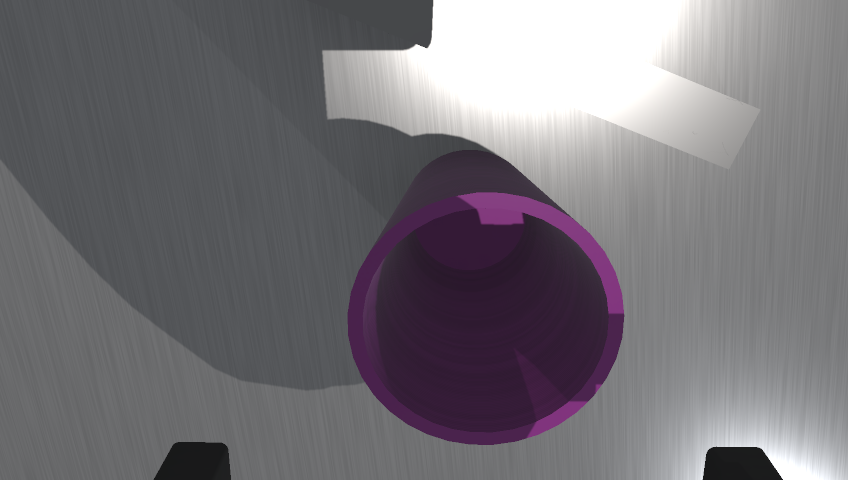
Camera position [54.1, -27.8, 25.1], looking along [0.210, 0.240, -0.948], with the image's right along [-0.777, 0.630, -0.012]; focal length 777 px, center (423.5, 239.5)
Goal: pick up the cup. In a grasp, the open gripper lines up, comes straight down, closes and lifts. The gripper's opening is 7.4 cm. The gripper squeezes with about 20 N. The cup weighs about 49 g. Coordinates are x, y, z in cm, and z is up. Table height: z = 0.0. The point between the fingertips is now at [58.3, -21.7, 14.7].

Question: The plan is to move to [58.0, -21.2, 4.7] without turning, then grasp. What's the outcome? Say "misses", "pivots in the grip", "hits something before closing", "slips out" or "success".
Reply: success

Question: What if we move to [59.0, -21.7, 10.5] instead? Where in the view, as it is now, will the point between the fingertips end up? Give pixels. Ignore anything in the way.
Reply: [431, 371]

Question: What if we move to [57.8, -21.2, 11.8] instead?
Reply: [499, 388]

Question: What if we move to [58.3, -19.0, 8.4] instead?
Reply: [526, 392]

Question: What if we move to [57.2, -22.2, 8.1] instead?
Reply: [480, 264]

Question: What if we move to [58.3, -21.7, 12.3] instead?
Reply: [460, 394]

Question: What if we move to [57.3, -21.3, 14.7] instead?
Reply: [534, 458]
